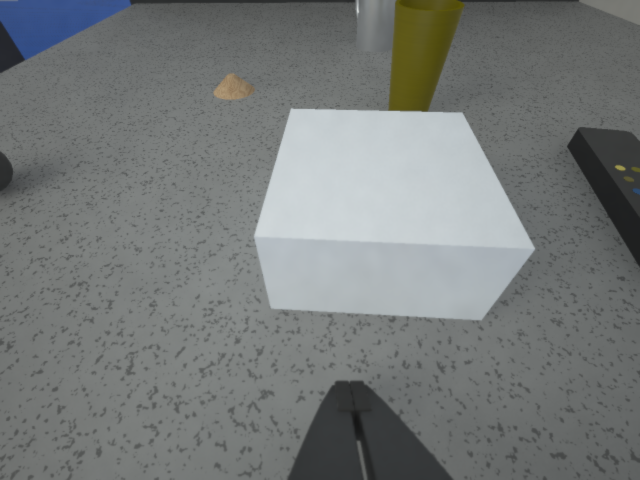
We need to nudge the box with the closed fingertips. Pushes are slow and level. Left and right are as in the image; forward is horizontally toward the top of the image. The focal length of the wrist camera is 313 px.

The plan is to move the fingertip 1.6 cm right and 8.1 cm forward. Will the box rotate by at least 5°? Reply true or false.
false
